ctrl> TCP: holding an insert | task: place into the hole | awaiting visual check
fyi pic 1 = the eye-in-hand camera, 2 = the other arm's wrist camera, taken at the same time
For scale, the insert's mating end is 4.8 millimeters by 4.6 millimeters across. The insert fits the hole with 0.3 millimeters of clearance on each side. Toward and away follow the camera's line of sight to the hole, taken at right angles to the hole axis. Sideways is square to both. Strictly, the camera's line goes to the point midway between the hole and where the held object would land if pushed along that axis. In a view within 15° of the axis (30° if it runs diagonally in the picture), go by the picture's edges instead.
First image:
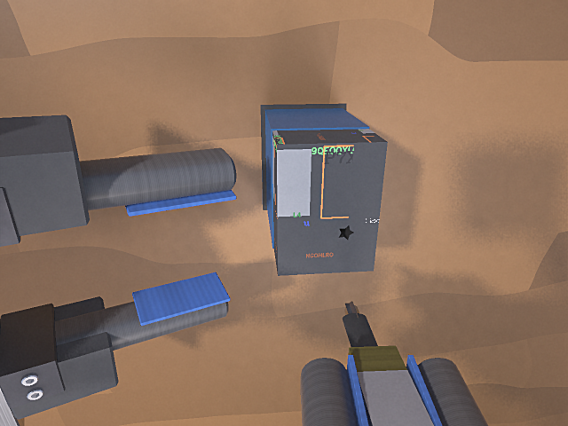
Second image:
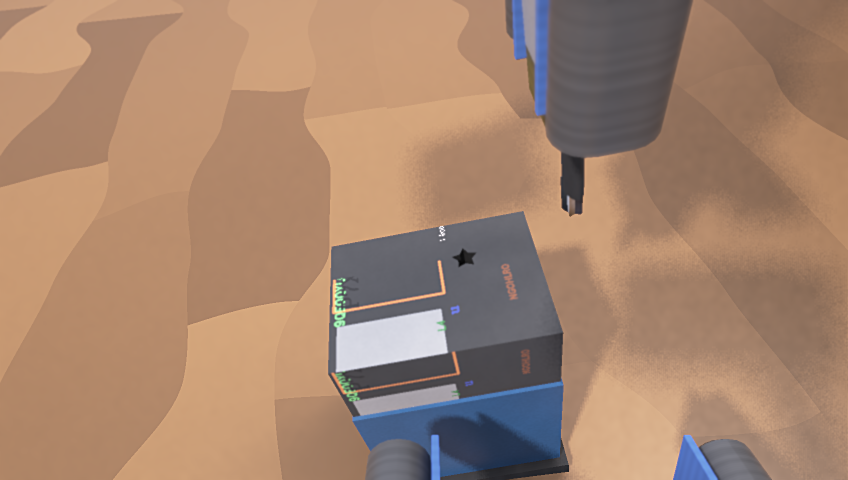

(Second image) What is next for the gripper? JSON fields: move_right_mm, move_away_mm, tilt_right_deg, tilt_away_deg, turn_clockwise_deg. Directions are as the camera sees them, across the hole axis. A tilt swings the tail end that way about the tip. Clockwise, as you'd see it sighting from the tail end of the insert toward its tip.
{"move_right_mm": -25.2, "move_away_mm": -5.8, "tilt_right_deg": 3, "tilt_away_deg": 3, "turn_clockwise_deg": 0}
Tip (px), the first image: (349,305)
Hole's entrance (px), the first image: (345,232)
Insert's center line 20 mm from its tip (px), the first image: (362,341)
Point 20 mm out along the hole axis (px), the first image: (361,261)
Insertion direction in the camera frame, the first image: [-0.09, -0.40, 0.91]
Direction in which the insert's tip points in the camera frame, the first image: [-0.05, -0.35, 0.94]
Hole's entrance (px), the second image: (464,257)
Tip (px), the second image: (573,210)
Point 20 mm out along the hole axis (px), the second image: (454,196)
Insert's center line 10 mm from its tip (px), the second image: (572,179)
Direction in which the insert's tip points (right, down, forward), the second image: [0.21, 0.63, 0.75]
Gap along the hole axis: 8 mm
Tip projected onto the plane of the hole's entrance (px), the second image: (571,234)
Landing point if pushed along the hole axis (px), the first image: (344,292)
